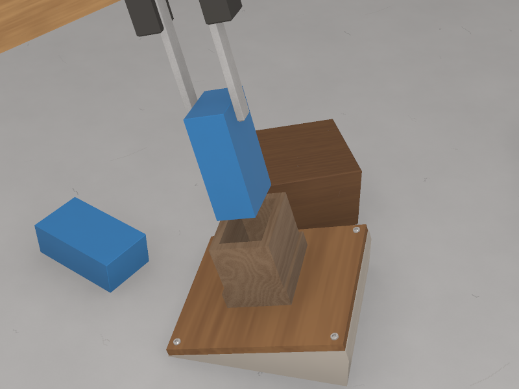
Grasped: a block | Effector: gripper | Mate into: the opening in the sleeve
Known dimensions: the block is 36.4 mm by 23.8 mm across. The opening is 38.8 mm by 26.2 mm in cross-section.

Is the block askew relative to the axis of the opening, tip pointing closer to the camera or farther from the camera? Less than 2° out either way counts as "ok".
closer

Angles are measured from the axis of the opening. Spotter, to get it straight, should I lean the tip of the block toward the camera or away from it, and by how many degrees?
Away from the camera, 6°

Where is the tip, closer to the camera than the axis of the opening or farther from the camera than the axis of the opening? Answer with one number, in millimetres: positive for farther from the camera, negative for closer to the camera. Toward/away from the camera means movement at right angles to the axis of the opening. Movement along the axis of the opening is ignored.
4.2

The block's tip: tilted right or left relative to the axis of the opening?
left

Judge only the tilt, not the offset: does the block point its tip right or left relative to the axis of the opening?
left

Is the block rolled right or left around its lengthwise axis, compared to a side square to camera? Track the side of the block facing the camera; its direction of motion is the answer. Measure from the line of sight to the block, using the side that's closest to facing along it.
left
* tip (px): [244, 202]
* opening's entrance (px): [247, 220]
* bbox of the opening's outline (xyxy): [219, 198, 275, 243]
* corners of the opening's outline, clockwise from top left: [235, 201], [275, 198], [261, 240], [219, 243]
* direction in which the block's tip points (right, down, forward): [0.26, 0.85, 0.46]
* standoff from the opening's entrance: 9.7 mm
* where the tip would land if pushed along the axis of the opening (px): [249, 215]
